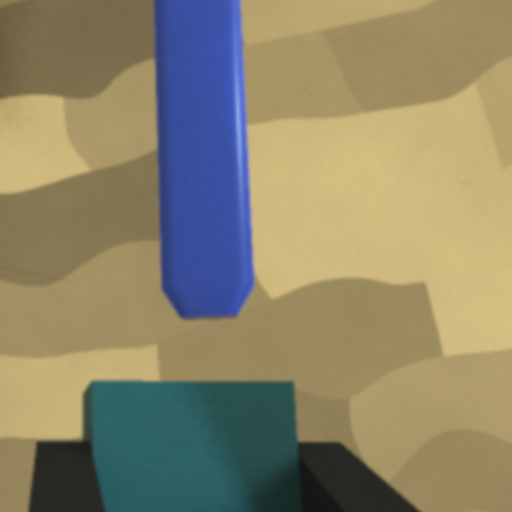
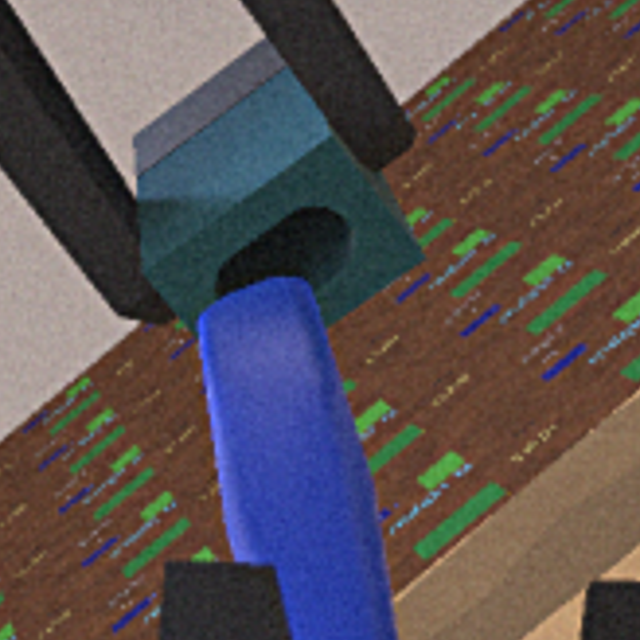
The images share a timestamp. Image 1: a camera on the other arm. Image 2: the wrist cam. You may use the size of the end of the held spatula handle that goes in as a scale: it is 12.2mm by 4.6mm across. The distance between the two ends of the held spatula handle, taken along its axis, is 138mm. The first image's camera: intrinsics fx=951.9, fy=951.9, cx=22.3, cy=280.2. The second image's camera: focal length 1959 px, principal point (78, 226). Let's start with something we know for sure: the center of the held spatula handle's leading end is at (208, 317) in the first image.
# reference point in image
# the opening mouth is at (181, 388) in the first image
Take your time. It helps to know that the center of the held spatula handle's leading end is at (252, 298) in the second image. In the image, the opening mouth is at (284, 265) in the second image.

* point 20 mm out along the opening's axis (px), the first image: (176, 240)
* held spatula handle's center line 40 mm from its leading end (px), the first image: (197, 36)
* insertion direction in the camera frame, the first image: [0.00, 0.98, -0.21]
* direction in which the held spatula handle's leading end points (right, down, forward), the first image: [0.00, 0.98, -0.21]
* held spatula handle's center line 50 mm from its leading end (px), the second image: (301, 514)
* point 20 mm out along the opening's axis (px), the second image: (303, 331)
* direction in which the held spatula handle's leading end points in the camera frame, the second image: [0.01, -0.30, 0.95]
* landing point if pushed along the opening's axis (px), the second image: (246, 270)
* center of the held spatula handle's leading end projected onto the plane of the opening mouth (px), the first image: (211, 386)

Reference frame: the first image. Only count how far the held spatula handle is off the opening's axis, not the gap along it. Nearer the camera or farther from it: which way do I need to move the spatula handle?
Farther from it.

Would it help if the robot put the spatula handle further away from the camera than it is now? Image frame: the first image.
Yes

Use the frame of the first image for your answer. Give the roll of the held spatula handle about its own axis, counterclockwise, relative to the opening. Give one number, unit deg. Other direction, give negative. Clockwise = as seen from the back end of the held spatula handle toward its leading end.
-15

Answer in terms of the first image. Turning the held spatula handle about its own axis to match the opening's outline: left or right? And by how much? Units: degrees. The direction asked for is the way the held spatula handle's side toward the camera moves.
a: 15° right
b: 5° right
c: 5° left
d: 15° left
a

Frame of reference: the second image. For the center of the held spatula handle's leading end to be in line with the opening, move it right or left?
right

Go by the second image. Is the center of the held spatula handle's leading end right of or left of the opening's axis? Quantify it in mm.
left, 4.1 mm
